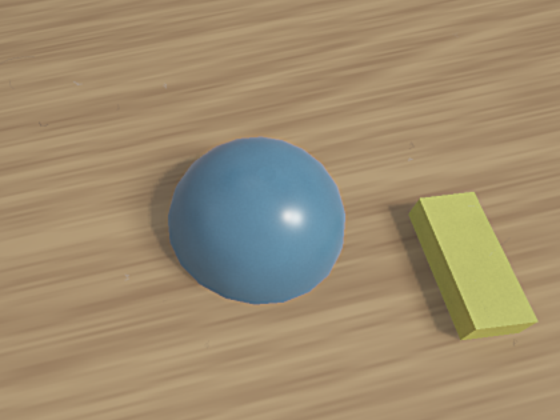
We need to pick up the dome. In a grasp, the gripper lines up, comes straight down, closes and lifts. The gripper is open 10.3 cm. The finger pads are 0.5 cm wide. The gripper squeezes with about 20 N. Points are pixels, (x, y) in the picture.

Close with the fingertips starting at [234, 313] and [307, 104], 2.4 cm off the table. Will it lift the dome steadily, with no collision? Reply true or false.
false
